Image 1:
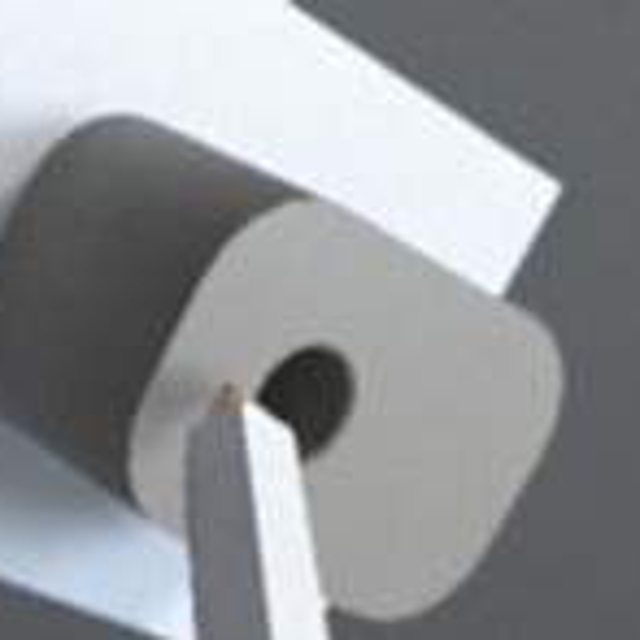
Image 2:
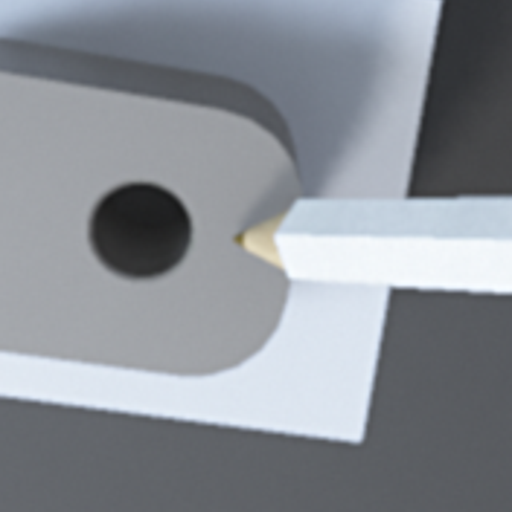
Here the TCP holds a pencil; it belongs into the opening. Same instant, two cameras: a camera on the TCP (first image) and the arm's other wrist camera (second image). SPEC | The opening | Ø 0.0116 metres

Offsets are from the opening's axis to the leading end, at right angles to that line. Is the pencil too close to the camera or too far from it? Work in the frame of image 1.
Too close
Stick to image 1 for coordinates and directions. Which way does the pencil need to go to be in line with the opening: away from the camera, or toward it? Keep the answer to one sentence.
It needs to go away from the camera.
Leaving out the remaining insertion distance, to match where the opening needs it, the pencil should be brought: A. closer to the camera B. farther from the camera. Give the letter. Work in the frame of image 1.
B
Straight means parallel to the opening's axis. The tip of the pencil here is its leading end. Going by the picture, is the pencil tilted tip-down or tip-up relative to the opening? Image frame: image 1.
tip-up
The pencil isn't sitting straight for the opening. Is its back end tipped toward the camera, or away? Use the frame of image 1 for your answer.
Toward
